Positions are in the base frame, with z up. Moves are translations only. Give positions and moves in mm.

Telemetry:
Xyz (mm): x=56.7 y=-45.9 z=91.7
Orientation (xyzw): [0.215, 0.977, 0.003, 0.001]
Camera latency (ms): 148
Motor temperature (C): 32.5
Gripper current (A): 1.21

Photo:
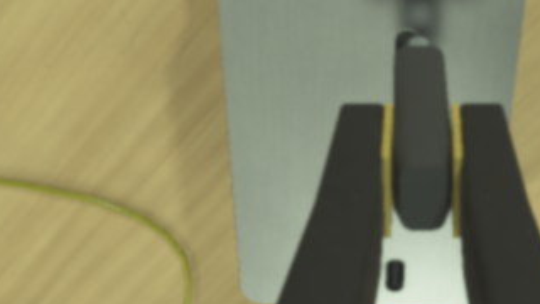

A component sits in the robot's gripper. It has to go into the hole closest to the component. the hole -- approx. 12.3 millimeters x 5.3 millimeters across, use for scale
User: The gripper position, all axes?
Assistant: x=56.7 y=-45.9 z=91.7
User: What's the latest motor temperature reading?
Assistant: 32.5 C
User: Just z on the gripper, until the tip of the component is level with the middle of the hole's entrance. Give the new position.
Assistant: x=56.7 y=-45.9 z=88.3
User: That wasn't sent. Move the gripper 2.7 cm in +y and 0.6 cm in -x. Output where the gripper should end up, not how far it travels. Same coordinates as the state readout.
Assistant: x=50.7 y=-18.9 z=91.7
